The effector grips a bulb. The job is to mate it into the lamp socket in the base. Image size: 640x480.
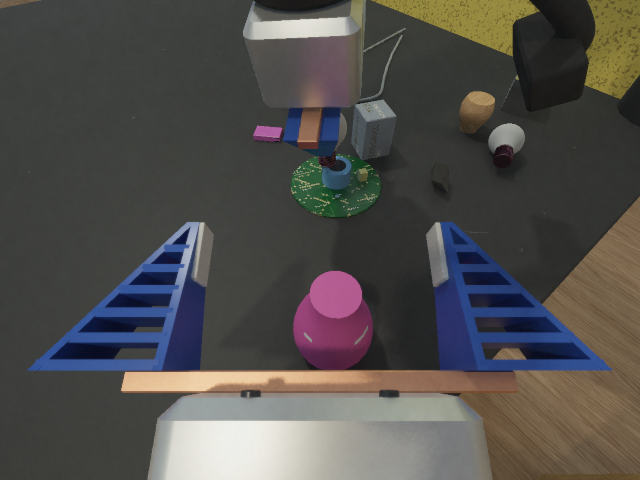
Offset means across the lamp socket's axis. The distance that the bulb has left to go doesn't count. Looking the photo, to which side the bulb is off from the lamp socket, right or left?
Left

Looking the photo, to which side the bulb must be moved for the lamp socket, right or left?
Right

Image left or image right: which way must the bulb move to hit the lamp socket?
Image right
